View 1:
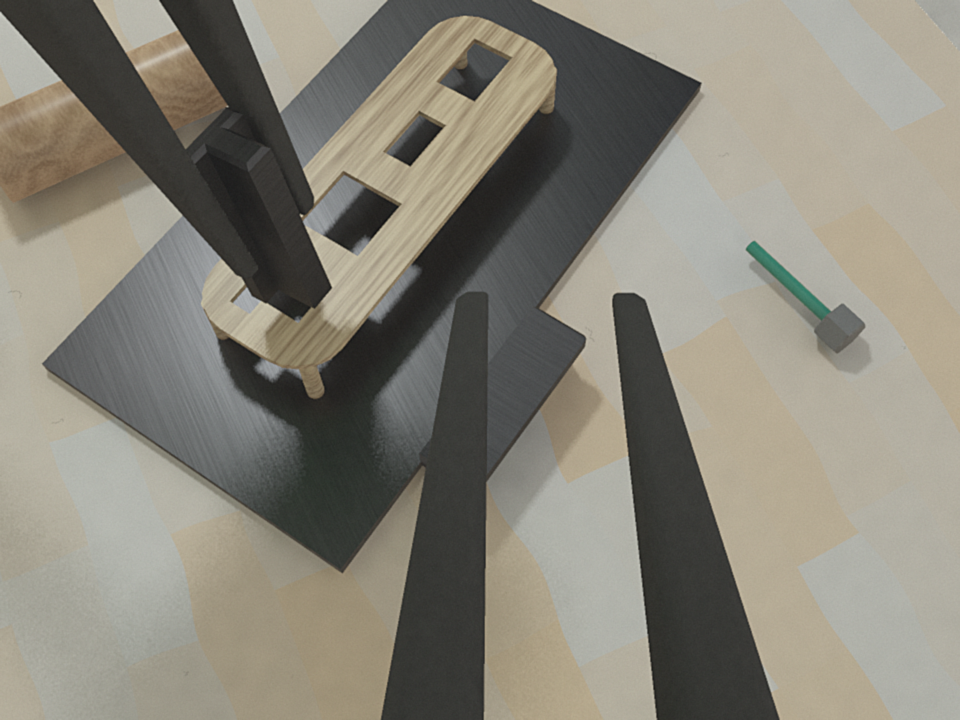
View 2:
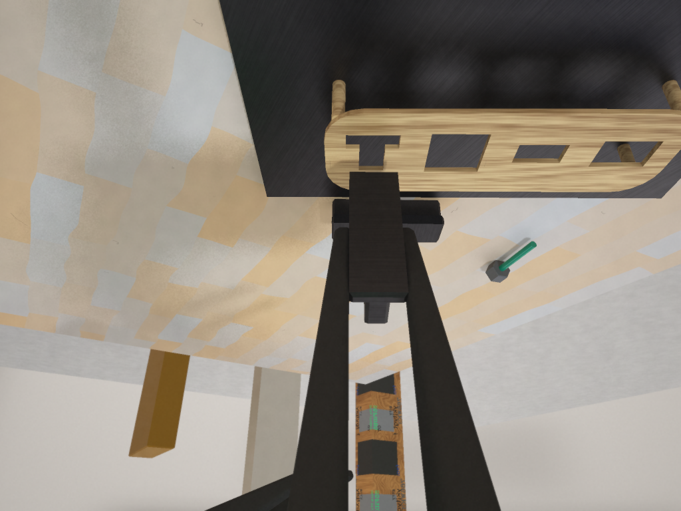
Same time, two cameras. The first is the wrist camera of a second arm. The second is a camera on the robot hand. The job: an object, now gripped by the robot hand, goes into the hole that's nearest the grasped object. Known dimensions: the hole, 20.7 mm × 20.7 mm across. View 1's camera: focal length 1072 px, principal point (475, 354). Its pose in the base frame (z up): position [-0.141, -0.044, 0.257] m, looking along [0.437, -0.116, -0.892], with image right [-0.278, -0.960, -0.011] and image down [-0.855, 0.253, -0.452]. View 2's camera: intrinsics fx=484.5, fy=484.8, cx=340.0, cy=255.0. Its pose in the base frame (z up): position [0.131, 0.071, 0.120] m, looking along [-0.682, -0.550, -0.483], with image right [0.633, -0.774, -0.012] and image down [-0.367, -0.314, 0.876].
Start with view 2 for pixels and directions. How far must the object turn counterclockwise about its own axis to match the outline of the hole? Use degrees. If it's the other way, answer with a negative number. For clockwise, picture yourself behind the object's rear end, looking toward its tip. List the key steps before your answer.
Across its tip, its midline runs from (352, 187) to (392, 187)
Matched to the hole, that would run from (352, 187) to (392, 187)
So it's rolled about 0°
Answer: 0

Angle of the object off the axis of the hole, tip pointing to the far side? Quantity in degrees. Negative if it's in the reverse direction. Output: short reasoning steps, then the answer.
Tip at (372, 187)
50 mm back along its center line: (376, 291)
If it were straight, that would be at (375, 303)
The difference has a component of 9.6 px to the near side
At about 1.19 px/mm, that's 9.6 / 1.19 = 8.1 mm
Its rear end leans asin(8.1 / 50) = 9° that way, so its tip points to the far side
Answer: +9

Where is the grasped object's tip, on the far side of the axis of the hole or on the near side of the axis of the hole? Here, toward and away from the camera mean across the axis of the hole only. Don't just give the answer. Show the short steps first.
View 2: tip at (372, 187), hole at (371, 153)
View 1: tip at (299, 287), hole at (280, 292)
Let g be the gap along the axis, d the offset away from view 2's camera, and s the offset to the right in view 2
s ≈ -0.1 mm
In view 2 it looks 13.1 mm out along the axis: 0.76 g + 0.65 d = 13.1
In view 1 it looks -0.4 mm out along the axis: 0.53 g - 0.66 d + 0.53 s = -0.4
Solving: g = 10.0 mm, d = 8.5 mm
Answer: far side
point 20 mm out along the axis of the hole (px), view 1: (267, 254)
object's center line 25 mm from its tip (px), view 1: (271, 231)
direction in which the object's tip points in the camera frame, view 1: [0.15, 0.53, 0.84]
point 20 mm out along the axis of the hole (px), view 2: (373, 195)
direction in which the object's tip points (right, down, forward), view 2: [0.01, -0.79, 0.62]
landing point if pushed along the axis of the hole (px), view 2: (371, 167)
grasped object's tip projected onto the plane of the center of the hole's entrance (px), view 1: (304, 305)
